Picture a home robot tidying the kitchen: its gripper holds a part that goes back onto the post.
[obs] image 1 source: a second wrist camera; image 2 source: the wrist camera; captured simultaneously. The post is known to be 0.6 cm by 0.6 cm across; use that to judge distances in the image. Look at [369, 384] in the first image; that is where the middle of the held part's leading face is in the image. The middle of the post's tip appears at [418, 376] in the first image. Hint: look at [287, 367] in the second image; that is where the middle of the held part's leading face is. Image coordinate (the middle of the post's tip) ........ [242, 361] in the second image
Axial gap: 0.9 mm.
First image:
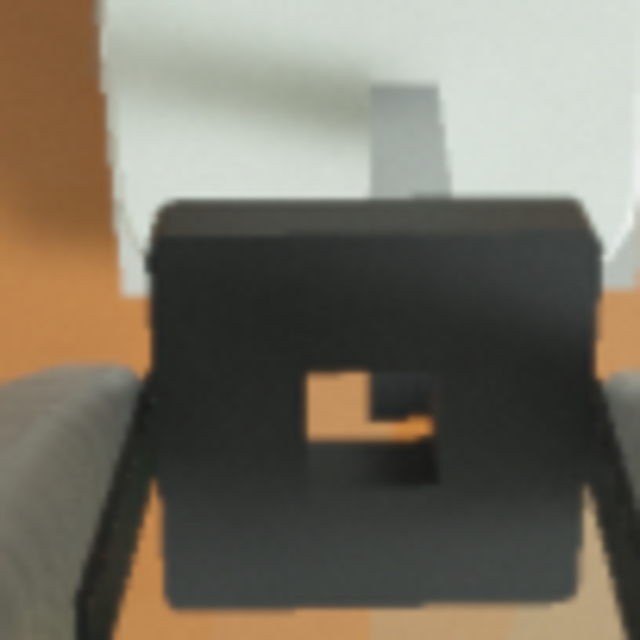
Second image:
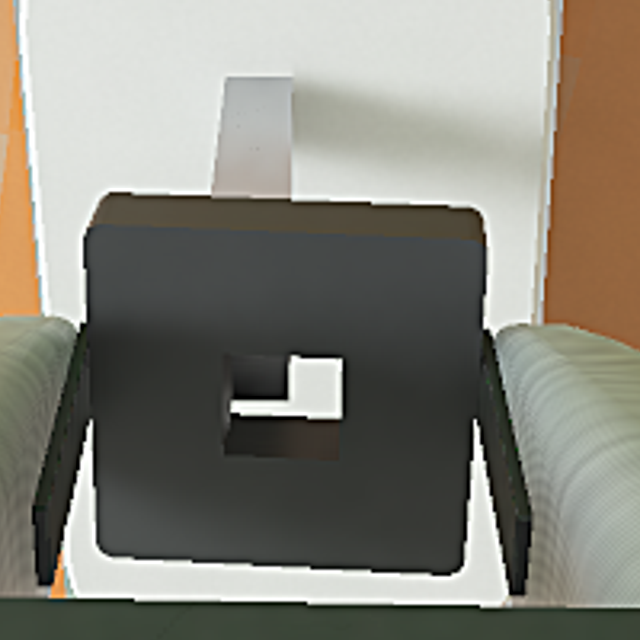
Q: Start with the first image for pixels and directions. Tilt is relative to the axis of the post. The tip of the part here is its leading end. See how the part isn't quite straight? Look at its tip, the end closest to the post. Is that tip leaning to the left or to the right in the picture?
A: Left
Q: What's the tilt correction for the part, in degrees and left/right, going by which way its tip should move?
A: 3° right
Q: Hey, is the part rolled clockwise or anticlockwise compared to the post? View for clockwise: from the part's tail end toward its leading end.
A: clockwise
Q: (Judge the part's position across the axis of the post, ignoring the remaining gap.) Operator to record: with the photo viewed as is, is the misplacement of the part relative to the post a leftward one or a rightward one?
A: Leftward
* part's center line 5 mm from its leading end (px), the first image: [374, 430]
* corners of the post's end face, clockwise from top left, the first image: [365, 331], [470, 330], [470, 420], [367, 421]
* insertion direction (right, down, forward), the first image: [0.02, -0.36, 0.93]
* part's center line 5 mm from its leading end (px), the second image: [281, 407]
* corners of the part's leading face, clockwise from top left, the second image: [97, 189], [485, 205], [461, 530], [109, 512]
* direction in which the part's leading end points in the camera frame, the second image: [0.07, -0.44, 0.90]
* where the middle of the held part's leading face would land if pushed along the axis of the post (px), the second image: [287, 361]
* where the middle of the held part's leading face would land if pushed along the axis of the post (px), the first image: [369, 376]
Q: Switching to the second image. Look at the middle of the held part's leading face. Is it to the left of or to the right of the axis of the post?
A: right
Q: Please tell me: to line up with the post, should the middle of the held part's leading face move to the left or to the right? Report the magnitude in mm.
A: 2.9 mm left
